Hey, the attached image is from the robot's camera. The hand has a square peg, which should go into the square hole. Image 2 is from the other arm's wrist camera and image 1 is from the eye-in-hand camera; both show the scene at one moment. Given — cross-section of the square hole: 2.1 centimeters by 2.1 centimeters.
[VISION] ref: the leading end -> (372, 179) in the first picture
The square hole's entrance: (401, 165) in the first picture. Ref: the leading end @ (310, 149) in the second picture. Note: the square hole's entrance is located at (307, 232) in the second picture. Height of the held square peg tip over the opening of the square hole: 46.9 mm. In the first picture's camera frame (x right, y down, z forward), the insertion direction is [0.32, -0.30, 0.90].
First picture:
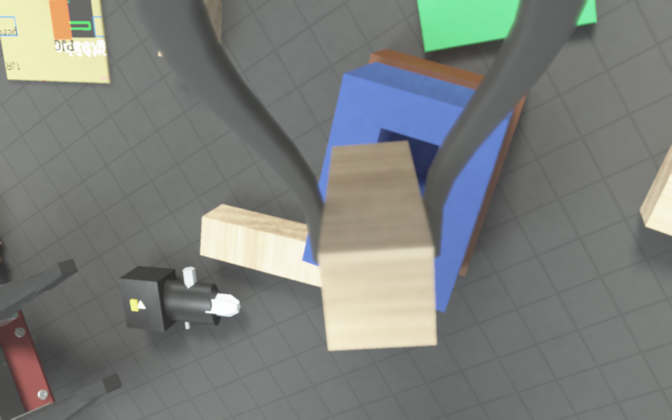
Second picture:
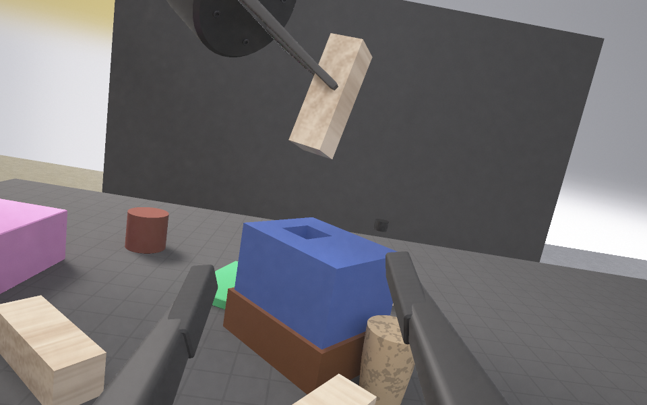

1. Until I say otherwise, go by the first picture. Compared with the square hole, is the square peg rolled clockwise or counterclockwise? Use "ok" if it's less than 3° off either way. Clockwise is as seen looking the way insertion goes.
counterclockwise
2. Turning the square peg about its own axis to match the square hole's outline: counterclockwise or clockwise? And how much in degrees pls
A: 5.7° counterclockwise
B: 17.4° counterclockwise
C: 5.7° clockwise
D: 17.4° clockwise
D
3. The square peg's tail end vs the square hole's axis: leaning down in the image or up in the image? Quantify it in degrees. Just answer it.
4.1° down
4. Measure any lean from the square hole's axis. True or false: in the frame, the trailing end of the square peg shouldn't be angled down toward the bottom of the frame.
True
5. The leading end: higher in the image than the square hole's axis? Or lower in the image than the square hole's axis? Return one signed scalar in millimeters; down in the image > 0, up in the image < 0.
-8
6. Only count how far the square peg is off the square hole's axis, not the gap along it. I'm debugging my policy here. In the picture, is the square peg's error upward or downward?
Upward
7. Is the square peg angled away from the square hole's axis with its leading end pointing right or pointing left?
left
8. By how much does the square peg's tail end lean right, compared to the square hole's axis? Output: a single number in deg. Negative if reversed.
16.5
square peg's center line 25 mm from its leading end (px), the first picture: (374, 214)
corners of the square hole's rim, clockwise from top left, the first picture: (380, 127), (439, 145), (422, 202), (366, 183)
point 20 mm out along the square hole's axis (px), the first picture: (387, 180)
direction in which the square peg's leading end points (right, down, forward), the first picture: [0.03, -0.39, 0.92]
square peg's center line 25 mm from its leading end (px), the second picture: (326, 109)
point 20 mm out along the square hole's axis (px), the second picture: (312, 198)
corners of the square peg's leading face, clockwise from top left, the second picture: (288, 139), (319, 149), (332, 159), (303, 149)
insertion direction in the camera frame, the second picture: [-0.17, 0.97, 0.20]
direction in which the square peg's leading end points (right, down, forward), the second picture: [-0.36, 0.93, -0.02]
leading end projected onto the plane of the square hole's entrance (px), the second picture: (298, 227)
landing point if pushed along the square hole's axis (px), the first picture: (408, 143)
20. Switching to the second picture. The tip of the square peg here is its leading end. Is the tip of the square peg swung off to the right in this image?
No.
